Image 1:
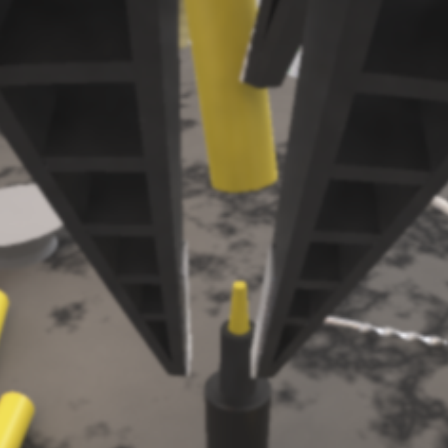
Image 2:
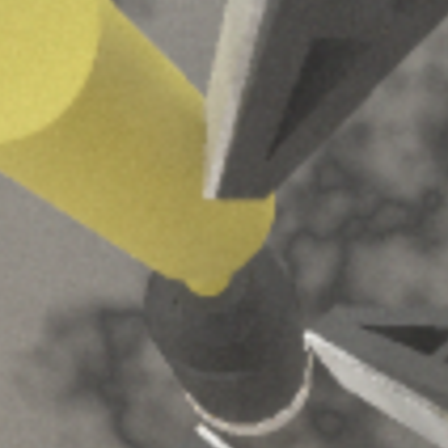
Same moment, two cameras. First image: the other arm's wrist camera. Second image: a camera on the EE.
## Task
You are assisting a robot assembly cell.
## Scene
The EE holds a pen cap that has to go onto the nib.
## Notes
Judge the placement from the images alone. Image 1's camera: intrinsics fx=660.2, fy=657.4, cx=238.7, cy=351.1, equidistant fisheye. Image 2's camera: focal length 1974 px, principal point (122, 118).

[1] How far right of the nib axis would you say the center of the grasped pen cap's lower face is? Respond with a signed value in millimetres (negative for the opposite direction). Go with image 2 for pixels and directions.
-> +1.8
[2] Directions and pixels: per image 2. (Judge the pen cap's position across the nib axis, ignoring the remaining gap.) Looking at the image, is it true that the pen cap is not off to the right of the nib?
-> No
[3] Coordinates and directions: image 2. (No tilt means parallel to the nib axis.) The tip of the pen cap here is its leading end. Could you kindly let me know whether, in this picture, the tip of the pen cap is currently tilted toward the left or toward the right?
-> The tip is tilted toward the right.
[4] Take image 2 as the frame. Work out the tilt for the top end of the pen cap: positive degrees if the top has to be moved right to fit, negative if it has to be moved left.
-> +10°
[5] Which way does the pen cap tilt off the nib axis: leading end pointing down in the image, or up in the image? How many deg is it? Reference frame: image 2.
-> 0°
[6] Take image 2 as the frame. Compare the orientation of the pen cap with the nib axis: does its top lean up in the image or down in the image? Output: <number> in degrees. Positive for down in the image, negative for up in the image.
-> 0
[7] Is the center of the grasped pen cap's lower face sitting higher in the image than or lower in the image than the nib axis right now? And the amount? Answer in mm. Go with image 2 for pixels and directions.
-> Lower, 1.3 mm
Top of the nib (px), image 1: (239, 284)
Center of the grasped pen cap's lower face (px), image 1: (244, 181)
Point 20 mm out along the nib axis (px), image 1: (241, 186)
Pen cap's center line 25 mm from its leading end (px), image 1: (224, 32)
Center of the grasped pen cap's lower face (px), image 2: (199, 204)
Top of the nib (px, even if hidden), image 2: (198, 249)
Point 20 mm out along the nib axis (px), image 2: (175, 192)
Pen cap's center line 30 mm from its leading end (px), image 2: (62, 93)
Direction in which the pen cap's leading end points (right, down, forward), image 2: [0.28, 0.24, 0.93]
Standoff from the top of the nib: 21.8 mm
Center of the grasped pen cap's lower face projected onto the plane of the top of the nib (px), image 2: (220, 264)
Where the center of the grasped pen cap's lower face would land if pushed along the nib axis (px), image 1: (242, 291)
